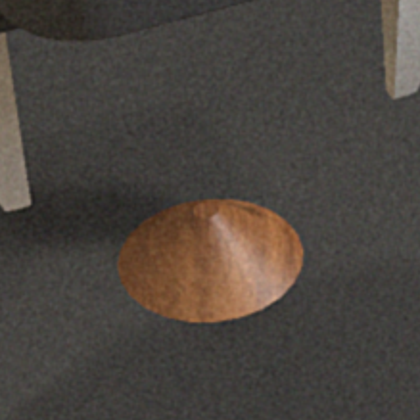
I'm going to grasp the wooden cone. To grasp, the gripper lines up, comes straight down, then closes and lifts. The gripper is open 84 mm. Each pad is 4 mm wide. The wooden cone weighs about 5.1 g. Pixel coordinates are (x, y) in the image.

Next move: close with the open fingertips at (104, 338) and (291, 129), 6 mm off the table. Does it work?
No.
